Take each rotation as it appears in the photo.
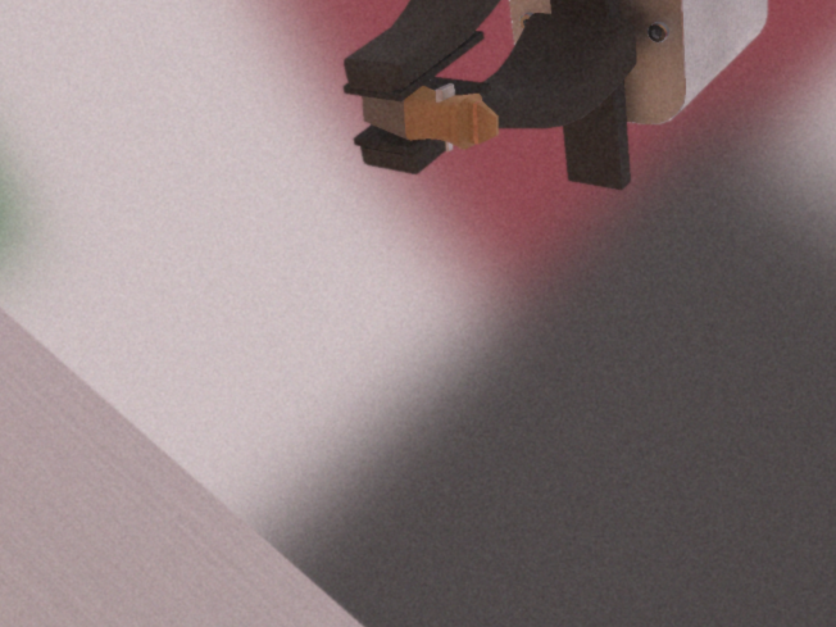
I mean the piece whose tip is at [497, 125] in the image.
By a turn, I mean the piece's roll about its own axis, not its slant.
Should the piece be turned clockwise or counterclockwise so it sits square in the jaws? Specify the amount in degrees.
counterclockwise, 9.6°

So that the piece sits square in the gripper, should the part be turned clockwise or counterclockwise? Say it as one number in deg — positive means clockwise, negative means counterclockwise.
-9.6
